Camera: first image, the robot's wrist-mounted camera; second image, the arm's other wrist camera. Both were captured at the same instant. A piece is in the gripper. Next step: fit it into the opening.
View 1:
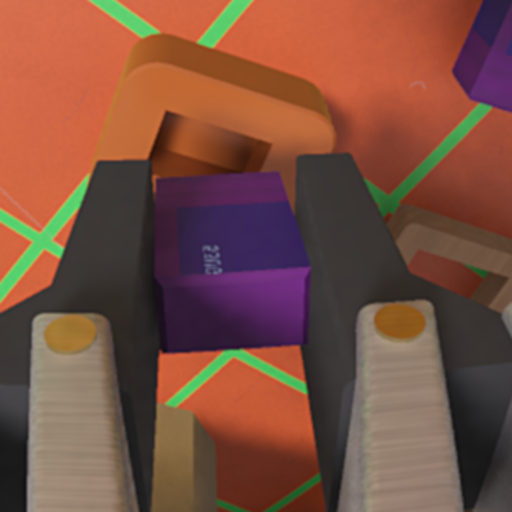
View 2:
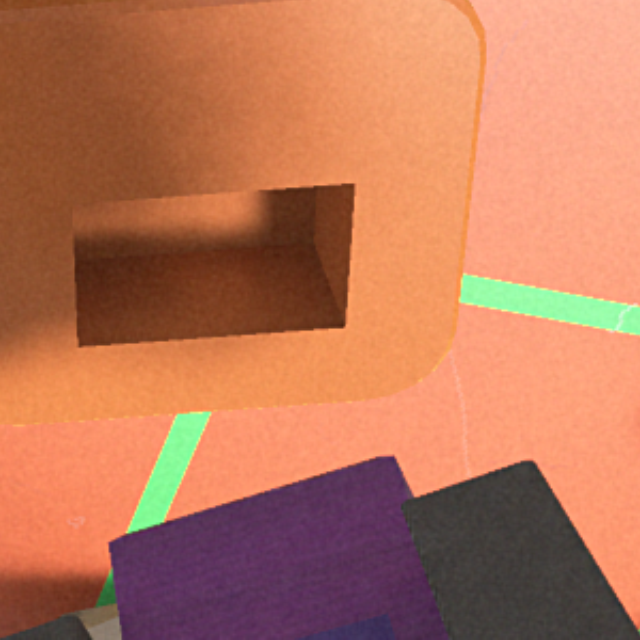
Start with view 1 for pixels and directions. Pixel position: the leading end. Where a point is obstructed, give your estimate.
(218, 206)
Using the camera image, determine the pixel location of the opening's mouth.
(207, 157)
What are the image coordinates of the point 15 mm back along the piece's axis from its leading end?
(226, 260)
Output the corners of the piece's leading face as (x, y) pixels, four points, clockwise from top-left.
(162, 180), (271, 174), (271, 230), (165, 237)
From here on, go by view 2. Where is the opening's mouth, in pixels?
(212, 267)
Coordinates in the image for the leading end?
(274, 537)
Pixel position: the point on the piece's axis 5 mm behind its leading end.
(292, 611)
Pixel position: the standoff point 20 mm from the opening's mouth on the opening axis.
(272, 478)
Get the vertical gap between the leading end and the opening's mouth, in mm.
20.6 mm
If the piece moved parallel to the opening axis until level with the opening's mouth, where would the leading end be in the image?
(213, 315)
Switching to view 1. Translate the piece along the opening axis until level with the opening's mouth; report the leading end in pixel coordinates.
(215, 136)
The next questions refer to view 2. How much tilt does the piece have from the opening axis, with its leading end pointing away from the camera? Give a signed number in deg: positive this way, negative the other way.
-7
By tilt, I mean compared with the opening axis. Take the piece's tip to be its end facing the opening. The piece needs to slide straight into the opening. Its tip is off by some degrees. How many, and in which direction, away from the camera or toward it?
7 degrees, toward the camera.
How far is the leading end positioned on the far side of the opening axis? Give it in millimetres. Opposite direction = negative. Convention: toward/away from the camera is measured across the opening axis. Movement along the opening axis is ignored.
4.1
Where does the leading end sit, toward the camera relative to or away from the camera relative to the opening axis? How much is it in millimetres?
Away, 4.1 mm
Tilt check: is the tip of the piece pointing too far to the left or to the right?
right
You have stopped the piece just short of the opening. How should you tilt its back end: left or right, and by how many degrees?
Right, 2°
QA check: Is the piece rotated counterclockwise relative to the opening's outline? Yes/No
Yes
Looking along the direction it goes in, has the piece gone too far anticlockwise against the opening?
Yes
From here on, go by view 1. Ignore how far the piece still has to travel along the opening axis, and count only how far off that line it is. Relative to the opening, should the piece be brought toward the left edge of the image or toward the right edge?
It should be brought toward the left edge.
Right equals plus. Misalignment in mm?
1.4 mm
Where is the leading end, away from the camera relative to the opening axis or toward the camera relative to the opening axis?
Toward
